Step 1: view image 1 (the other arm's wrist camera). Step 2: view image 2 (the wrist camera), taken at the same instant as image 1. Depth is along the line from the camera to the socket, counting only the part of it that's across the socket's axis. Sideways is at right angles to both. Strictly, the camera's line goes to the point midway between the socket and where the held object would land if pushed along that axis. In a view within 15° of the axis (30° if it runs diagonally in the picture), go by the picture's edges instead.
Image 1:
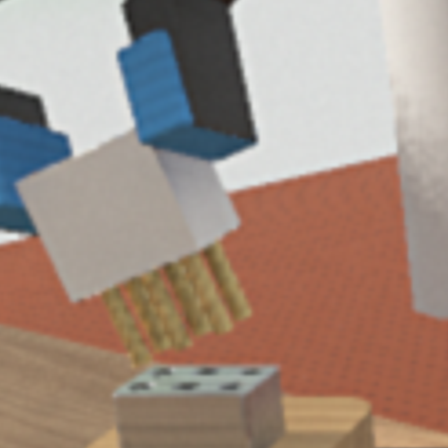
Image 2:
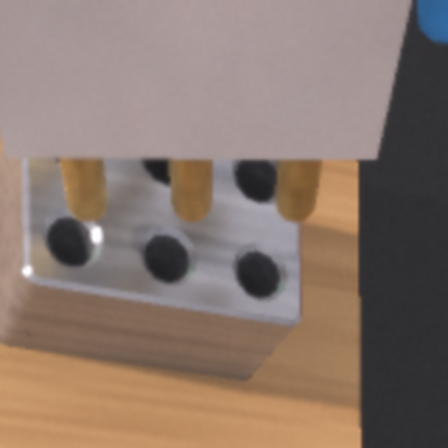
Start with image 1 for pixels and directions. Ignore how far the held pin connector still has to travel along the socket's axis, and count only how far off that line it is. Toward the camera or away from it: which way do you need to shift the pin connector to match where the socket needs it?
Toward
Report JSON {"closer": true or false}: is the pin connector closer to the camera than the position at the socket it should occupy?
{"closer": false}
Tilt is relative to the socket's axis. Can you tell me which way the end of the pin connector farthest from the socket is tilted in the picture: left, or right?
Left
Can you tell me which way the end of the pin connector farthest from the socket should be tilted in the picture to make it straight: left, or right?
Right
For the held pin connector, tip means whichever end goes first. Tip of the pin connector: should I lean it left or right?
Left.
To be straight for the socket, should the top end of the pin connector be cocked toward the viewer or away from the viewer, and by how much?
Toward the viewer, 8°
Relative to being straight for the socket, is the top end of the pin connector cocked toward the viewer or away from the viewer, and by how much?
Away from the viewer, 8°
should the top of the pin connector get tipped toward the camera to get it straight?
yes
